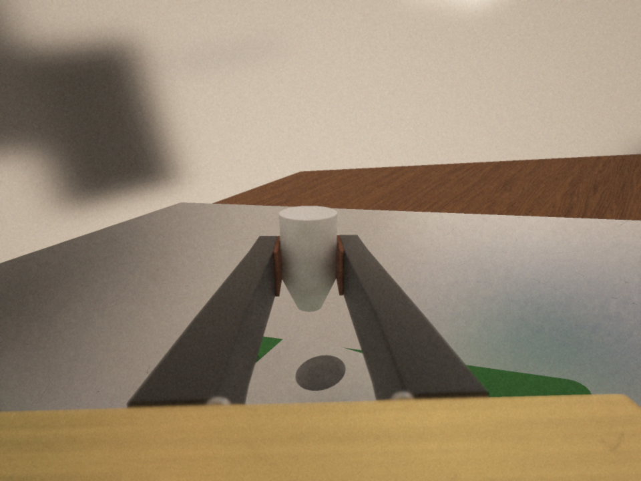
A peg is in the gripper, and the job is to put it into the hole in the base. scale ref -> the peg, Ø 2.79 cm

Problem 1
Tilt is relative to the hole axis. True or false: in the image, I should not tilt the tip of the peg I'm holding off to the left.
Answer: True
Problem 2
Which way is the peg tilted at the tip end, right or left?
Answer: Left
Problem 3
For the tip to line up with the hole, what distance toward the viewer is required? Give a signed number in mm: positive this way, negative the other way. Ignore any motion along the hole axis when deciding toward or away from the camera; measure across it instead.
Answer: 1.0
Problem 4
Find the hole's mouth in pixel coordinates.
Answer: (320, 371)
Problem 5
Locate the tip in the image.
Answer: (309, 305)
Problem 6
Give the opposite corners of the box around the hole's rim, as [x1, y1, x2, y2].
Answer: [295, 355, 345, 390]
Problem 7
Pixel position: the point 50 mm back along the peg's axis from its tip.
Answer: (308, 212)
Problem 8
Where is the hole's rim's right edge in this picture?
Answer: (344, 365)
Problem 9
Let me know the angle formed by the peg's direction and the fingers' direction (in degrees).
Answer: 90 degrees
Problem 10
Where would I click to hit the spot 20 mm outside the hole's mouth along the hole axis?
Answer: (313, 342)
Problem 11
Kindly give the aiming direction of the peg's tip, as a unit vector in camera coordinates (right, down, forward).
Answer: [0.00, 0.94, 0.33]
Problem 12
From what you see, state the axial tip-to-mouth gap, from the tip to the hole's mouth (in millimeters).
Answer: 42.2 mm
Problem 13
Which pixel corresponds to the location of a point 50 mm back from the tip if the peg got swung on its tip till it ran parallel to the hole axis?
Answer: (289, 215)
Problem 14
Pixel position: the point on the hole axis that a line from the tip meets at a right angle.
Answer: (305, 307)
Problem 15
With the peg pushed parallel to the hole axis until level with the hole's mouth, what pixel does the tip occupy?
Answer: (324, 369)
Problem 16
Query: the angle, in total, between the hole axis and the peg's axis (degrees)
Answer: 11 degrees
